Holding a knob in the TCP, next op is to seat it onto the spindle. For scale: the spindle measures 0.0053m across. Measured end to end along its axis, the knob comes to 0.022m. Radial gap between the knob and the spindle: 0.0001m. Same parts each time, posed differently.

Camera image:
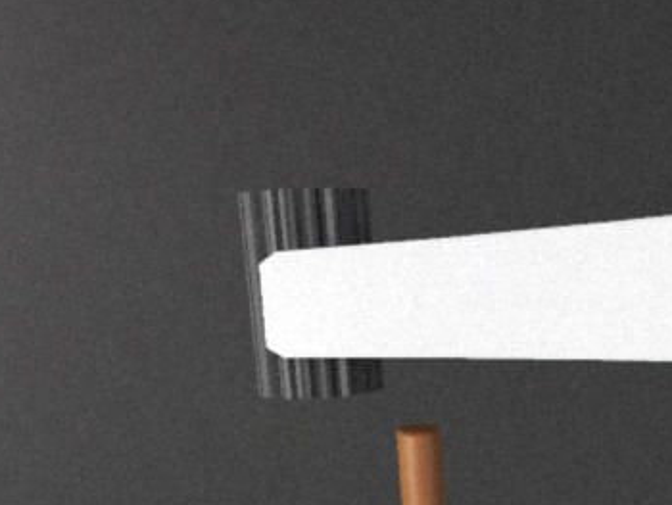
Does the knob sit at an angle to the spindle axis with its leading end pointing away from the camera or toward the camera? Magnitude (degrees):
Toward, 6°
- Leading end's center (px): (322, 390)
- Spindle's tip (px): (418, 428)

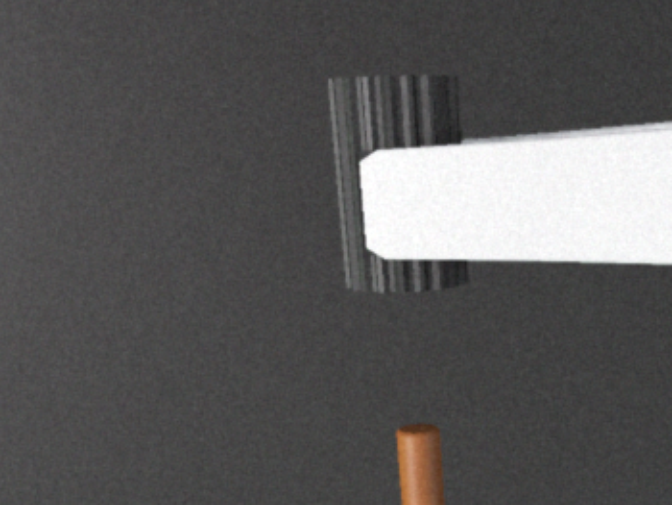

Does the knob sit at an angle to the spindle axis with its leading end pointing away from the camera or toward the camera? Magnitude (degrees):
0°
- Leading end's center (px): (407, 283)
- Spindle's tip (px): (418, 428)

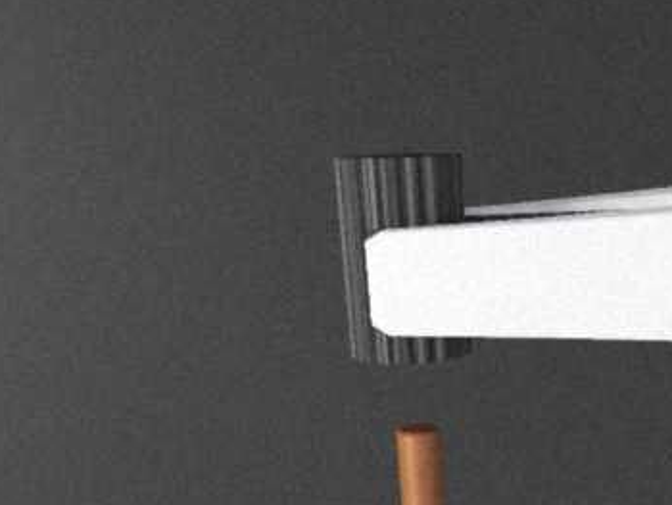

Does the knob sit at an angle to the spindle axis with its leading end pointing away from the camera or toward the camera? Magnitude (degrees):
0°
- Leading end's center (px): (411, 352)
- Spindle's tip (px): (418, 428)

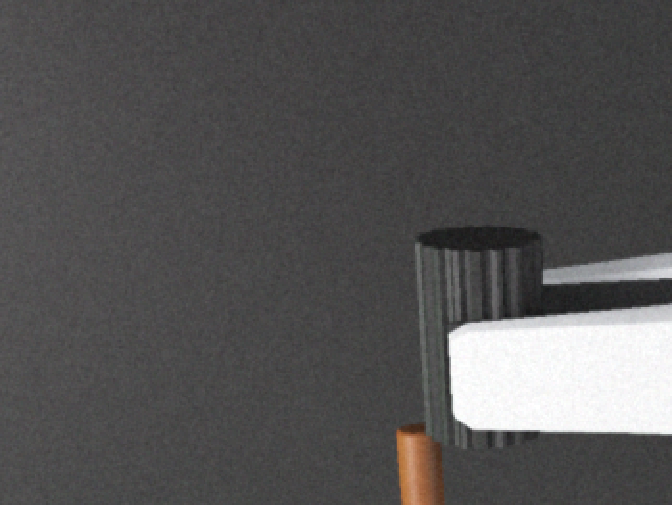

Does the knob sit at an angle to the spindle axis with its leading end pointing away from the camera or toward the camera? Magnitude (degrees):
Away, 6°
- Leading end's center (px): (485, 427)
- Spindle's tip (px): (418, 428)

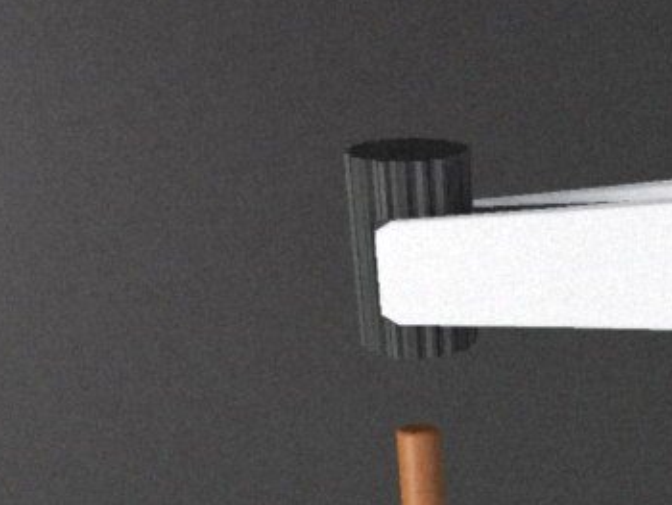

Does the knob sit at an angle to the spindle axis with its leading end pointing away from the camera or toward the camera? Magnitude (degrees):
Away, 9°
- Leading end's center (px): (419, 339)
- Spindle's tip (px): (418, 428)

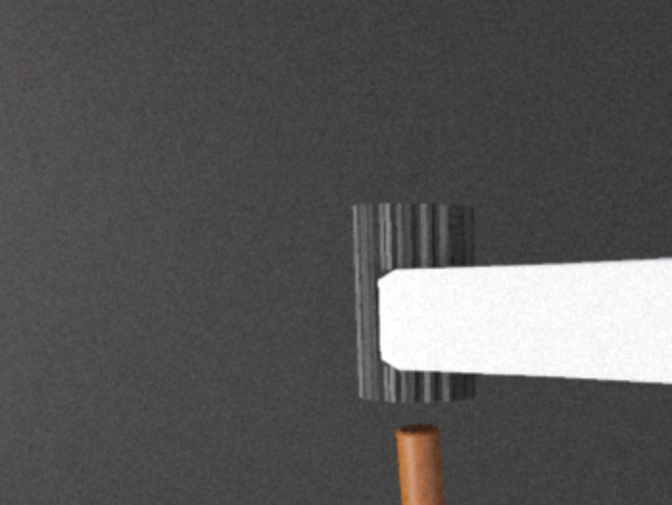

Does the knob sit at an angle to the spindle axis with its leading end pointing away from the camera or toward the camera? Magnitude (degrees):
Toward, 7°
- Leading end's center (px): (417, 396)
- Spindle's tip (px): (418, 428)

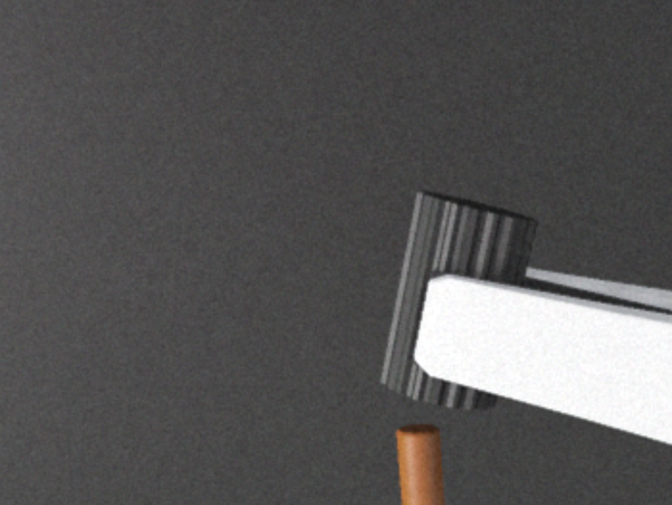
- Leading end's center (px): (438, 391)
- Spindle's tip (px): (418, 428)

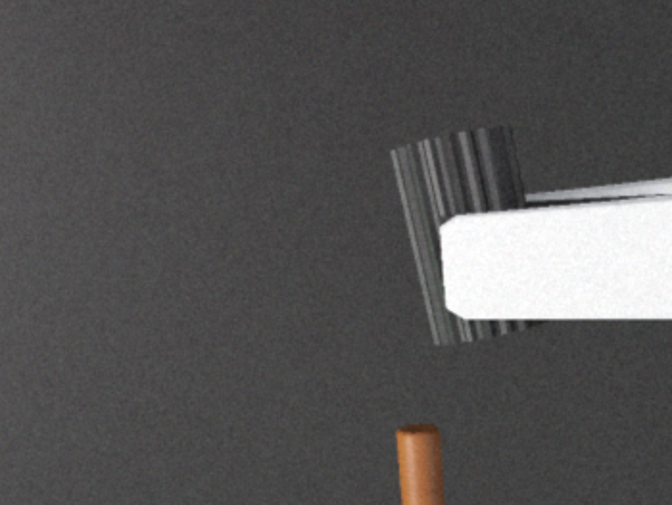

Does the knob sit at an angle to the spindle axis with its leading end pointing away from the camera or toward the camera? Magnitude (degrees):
Toward, 5°
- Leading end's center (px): (491, 331)
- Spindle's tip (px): (418, 428)
